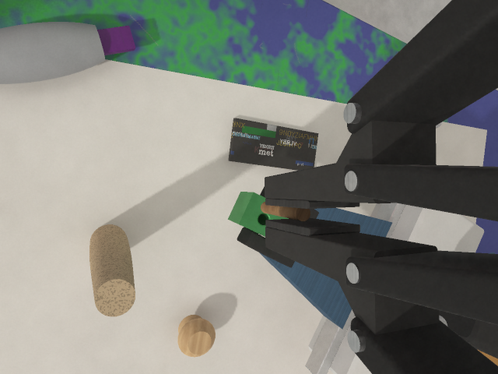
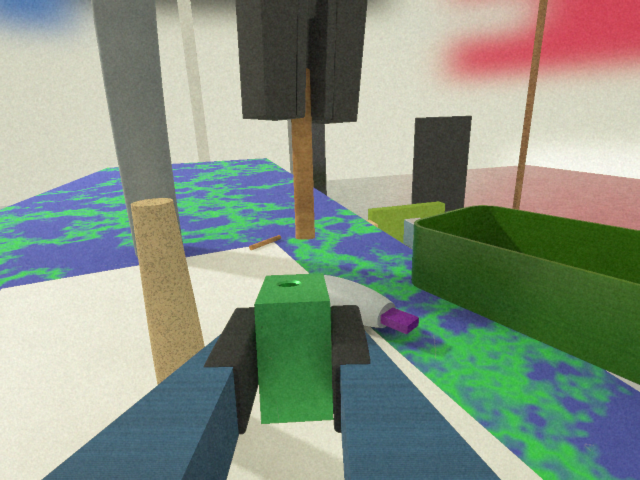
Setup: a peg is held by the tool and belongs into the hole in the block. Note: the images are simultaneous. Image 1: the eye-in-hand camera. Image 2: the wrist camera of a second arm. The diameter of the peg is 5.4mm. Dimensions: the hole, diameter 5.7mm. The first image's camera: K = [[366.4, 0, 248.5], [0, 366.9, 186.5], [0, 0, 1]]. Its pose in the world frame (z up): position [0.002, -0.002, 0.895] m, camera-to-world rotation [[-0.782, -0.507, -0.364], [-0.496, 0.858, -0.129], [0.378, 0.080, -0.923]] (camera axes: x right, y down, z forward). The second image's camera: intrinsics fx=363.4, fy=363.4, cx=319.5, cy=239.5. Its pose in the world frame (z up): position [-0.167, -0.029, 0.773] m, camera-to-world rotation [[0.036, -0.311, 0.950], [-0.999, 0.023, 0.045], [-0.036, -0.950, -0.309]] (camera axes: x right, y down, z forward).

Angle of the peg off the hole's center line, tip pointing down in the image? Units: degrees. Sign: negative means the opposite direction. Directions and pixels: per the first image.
0
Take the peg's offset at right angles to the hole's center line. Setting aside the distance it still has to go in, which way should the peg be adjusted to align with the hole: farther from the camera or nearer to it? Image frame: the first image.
Farther
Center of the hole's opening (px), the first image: (263, 219)
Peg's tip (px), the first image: (266, 207)
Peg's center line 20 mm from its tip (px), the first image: (280, 209)
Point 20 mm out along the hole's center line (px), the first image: (276, 223)
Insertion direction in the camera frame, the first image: [-0.24, 0.01, 0.97]
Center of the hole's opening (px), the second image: (288, 283)
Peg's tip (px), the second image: (305, 238)
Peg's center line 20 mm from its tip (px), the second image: (302, 165)
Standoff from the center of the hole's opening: 11.7 mm
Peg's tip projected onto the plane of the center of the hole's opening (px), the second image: (306, 278)
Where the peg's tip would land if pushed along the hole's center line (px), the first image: (259, 206)
